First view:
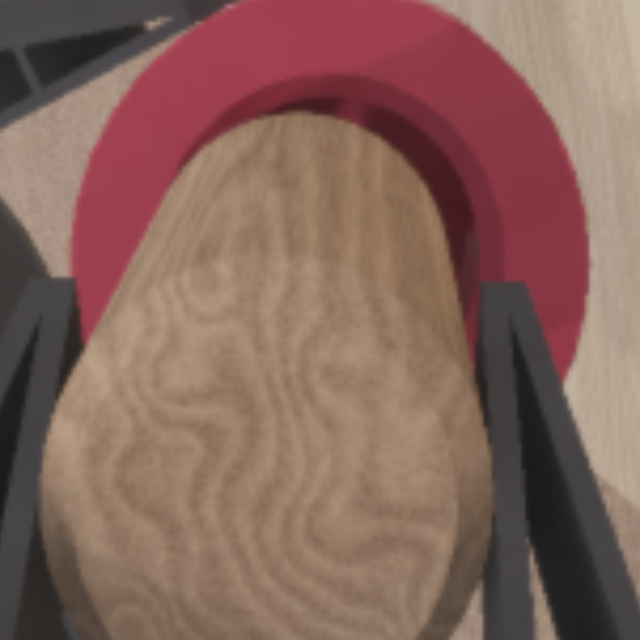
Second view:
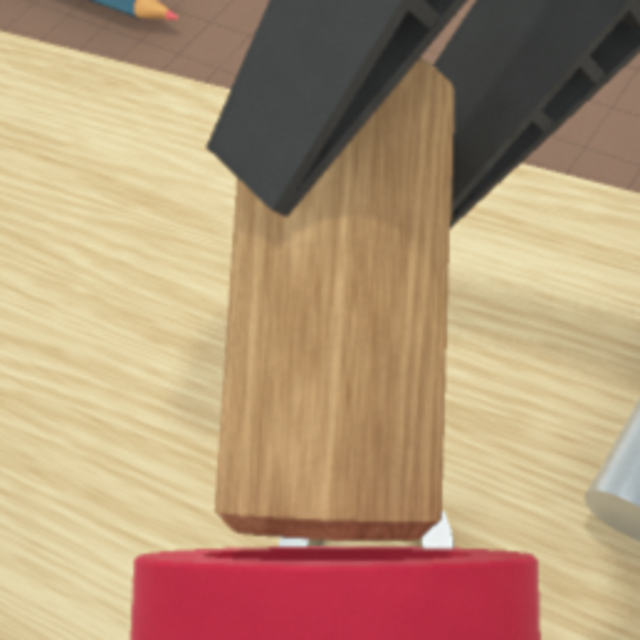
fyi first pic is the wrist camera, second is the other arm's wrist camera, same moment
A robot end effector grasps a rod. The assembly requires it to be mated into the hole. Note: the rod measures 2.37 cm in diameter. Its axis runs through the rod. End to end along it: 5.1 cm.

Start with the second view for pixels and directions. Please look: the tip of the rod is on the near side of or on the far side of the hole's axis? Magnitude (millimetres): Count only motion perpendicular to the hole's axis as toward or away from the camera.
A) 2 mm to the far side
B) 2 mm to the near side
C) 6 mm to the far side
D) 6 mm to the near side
B

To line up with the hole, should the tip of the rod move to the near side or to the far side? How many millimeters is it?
2 mm to the far side

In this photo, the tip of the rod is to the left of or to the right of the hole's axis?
left

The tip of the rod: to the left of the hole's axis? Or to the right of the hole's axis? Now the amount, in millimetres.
1 mm left

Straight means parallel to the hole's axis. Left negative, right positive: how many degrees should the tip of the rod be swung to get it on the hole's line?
2.2°

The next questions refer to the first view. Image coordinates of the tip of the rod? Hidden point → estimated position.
(298, 264)

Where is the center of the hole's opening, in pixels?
(329, 256)

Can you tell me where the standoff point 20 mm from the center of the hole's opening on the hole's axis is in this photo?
(325, 311)

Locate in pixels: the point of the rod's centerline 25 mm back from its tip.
(285, 357)

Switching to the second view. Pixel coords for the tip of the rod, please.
(327, 534)

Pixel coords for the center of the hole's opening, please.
(337, 553)

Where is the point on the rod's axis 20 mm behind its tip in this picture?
(336, 344)

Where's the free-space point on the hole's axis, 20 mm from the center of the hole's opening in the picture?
(338, 366)

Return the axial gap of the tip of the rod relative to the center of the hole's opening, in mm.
2

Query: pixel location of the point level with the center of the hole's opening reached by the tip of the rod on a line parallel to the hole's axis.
(327, 554)

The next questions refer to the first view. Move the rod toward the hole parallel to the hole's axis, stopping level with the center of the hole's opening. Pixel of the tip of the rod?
(299, 259)
